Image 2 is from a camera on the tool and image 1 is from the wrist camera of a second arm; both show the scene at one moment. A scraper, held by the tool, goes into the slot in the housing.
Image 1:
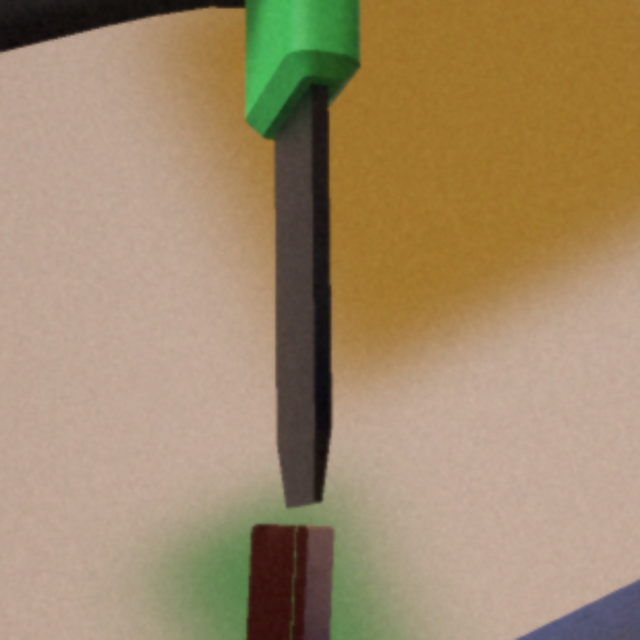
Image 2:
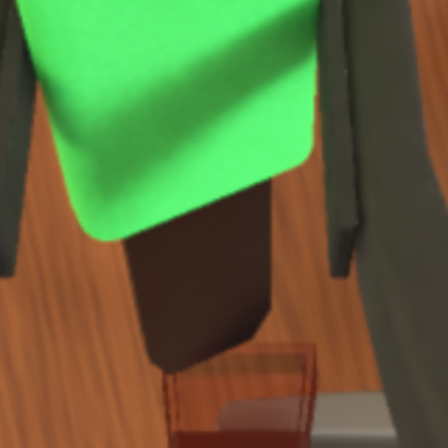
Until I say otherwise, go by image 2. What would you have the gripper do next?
Tilt the scraper's back end 3 deg away from the camera, pivoting on its tip. Twist it 24 deg clockwise, as seen from its back end. Shift the scraper 3.8 mm right. Then guide it straight in.
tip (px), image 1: [303, 505]
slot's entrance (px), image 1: [296, 525]
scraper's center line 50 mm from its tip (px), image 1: [299, 72]
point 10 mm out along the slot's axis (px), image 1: [300, 431]
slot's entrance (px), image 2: [239, 362]
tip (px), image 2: [210, 354]
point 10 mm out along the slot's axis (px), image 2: [240, 327]
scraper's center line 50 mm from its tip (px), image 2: [190, 151]
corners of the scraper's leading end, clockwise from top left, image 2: [168, 369], [249, 333], [252, 340], [171, 376]
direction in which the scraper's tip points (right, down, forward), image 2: [0.03, 0.59, 0.81]
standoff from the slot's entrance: 2.2 mm
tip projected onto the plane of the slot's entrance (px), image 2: [210, 362]
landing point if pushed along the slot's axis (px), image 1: [302, 525]
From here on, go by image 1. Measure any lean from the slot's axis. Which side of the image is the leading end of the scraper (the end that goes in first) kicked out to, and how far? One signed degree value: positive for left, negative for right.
-3°
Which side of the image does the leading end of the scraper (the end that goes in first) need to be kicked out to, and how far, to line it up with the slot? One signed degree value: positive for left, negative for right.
3°
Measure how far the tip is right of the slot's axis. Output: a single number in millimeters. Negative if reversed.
0.7
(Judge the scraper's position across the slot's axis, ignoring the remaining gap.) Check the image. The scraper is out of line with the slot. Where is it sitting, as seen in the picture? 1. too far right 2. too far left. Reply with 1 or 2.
1
